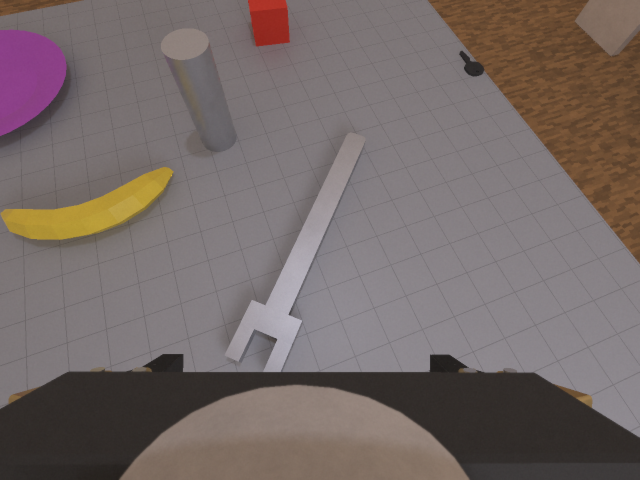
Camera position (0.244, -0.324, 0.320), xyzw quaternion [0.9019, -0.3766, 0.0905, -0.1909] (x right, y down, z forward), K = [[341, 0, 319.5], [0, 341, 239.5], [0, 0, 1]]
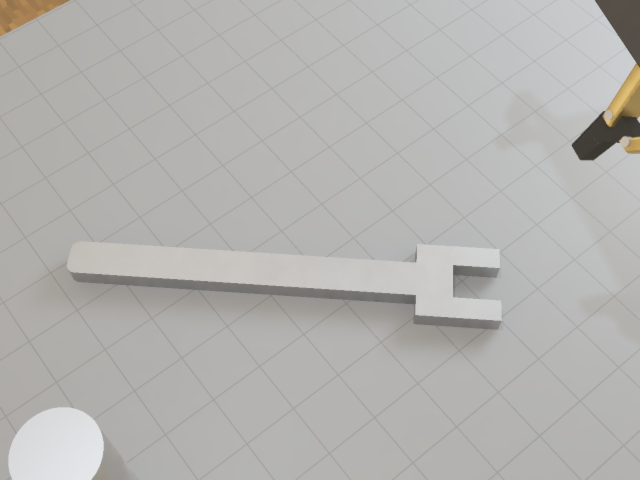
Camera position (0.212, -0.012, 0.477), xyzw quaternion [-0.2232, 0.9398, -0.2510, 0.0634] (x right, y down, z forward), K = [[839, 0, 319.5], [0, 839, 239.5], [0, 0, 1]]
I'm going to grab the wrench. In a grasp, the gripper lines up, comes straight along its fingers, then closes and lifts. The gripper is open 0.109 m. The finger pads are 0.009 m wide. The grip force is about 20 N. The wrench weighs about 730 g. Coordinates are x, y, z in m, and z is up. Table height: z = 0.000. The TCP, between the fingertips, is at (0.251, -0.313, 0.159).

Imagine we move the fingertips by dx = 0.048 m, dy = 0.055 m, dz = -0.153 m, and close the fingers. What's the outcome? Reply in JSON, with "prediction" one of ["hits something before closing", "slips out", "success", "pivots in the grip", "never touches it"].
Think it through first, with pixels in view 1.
Open fingertips: (246, 294) and (362, 295)
Their height above the table: 0.006 m
Way in: clear.
The fingers overlap it by 0.010 m from their tips.
Width at the pads: 0.027 m
Once gripped, the pads press on it about 15° from head-on.
Weight: about 730 g
Center of mass: (307, 246)
That's more twist than the pads can resist.
Answer: {"prediction": "pivots in the grip"}
